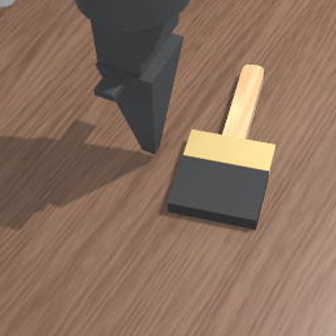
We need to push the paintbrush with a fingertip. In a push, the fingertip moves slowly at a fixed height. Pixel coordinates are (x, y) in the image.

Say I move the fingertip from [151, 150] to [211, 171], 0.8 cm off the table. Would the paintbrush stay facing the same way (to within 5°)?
No
